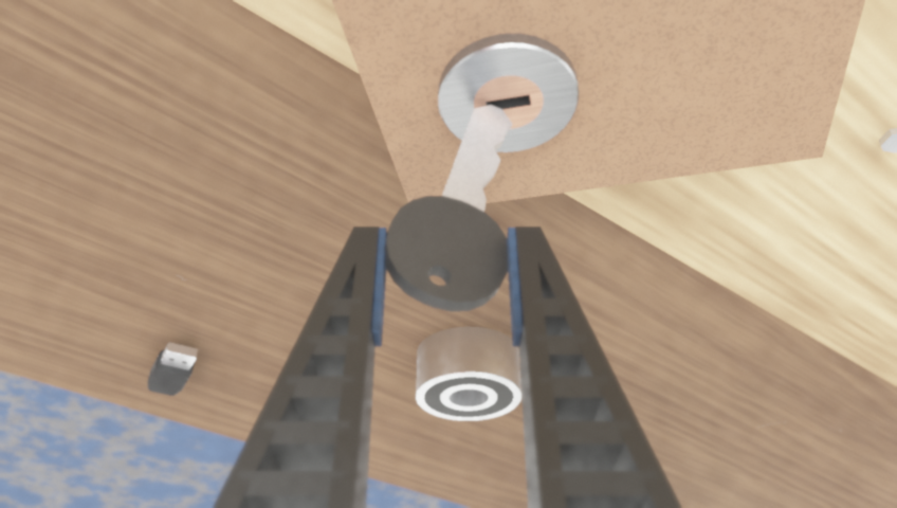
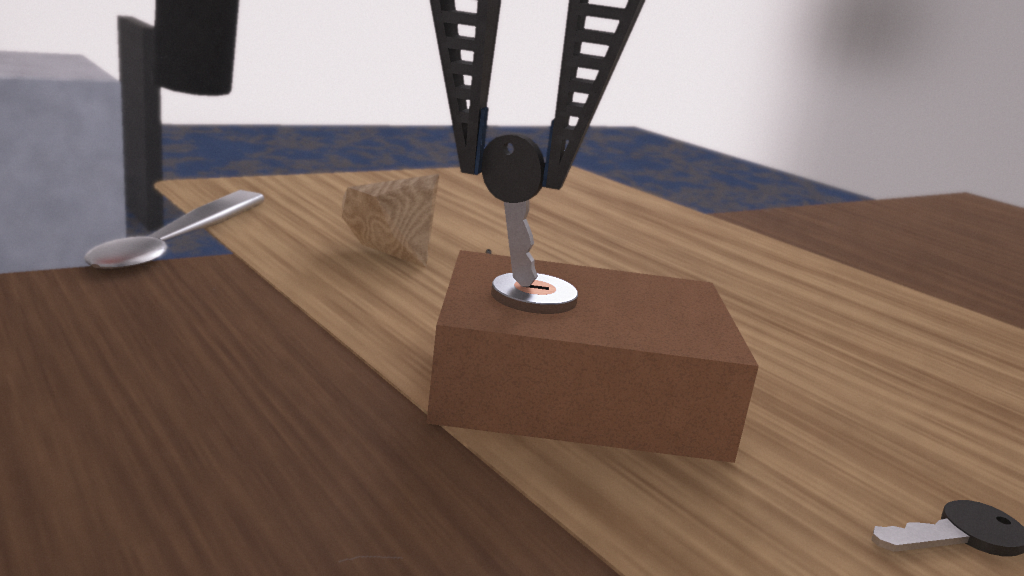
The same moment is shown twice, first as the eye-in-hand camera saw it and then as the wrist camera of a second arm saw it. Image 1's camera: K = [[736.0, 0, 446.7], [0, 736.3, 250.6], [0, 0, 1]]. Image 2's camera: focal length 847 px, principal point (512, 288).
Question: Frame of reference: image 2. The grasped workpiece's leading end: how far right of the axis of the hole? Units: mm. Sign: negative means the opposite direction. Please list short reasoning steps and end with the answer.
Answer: Tip at (526, 285), hole at (535, 287)
Gap along the axis ≈ 0.5 mm
Pushed straight in, it lands at (526, 286)
Its miss has a component of 8.9 px left
Scale that way ≈ 2.94 px/mm
Offset = 8.9 / 2.94 = 3.0 mm
So: -3.0

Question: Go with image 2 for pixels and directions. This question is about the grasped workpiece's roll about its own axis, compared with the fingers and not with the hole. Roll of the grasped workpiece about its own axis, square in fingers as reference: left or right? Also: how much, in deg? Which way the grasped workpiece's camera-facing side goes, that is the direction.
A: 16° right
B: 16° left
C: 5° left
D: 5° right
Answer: B

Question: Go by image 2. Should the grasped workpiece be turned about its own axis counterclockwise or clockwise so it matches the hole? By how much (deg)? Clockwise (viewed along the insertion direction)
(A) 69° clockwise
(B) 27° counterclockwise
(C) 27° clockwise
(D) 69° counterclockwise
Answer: B

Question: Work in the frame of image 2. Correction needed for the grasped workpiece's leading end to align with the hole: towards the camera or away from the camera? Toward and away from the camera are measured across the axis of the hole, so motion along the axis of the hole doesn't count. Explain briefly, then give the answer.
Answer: Image 2: tip at (526, 285), hole at (535, 287)
Image 1: tip at (494, 111), hole at (508, 103)
Let g be the gap along the axis, d the offset away from image 2's camera, and s the offset to the right in image 2
s ≈ -3.0 mm
In image 2 it looks 0.1 mm out along the axis: 0.94 g + 0.34 d = 0.1
In image 1 it looks 1.4 mm out along the axis: 0.66 g - 0.75 d - 0.04 s = 1.4
Solving: g = 0.5 mm, d = -1.2 mm
So: Away

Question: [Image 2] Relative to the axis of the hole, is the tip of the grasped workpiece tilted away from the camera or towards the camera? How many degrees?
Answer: 5° towards

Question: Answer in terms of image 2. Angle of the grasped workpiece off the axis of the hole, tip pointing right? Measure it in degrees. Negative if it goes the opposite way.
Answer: 14

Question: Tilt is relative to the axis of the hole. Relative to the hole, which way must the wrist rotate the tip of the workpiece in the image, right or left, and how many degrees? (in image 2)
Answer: Left, 14 degrees

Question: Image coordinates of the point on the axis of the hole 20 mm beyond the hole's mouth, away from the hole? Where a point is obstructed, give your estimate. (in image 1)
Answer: (513, 172)

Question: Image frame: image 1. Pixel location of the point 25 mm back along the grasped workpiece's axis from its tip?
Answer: (467, 193)

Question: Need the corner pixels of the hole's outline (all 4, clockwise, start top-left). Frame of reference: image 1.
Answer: (485, 101), (529, 94), (531, 105), (487, 112)

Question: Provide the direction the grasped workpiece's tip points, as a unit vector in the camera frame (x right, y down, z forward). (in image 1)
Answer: [0.25, -0.75, 0.62]

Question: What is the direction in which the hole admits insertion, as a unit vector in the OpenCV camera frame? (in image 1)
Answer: [0.00, -0.79, 0.61]

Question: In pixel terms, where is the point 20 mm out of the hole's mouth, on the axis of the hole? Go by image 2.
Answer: (543, 231)

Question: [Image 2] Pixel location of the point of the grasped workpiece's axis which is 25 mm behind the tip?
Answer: (518, 213)

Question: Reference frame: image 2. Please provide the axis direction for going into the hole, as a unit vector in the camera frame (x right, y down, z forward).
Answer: [-0.12, 0.93, 0.34]

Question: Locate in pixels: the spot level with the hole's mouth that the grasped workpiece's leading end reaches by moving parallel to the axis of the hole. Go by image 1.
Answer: (494, 109)
